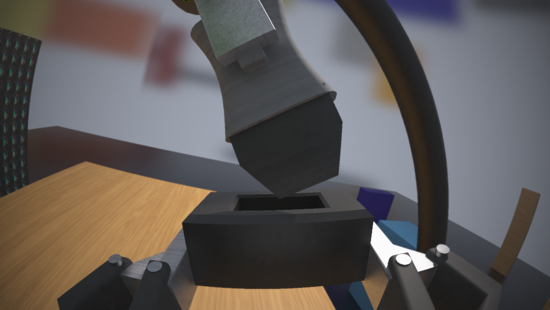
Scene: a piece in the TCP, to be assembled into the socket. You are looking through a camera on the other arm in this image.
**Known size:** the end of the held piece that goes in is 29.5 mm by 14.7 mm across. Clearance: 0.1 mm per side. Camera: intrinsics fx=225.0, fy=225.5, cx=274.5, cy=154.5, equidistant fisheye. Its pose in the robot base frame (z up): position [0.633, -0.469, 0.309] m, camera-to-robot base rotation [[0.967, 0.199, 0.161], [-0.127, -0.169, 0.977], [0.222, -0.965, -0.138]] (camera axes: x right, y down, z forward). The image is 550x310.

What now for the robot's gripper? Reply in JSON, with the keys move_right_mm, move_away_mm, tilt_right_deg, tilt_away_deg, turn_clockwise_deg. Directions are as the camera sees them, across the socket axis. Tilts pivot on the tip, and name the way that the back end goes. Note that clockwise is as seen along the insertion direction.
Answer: {"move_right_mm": -9.6, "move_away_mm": 10.1, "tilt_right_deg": 21, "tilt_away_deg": -12, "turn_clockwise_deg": -9}
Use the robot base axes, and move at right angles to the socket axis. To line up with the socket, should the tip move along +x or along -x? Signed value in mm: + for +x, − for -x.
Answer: -7
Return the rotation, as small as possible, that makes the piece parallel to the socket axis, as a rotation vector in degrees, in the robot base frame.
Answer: [15, 19, 3]
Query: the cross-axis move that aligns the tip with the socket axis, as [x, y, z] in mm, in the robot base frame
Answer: [-7.0, 11.8, -2.4]
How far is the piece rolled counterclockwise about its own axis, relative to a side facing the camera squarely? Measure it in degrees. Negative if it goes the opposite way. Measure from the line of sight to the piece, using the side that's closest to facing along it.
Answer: -4.5
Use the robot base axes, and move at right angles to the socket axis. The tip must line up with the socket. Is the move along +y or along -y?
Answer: +y
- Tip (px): (309, 185)
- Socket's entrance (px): (279, 201)
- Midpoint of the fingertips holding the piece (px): (259, 65)
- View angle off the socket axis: 71.0°
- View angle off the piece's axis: 85.1°
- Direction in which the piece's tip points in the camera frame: [0.38, 0.92, -0.10]
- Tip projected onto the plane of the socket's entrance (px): (309, 211)
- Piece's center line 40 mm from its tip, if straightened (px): (305, 46)
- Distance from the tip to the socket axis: 14 mm
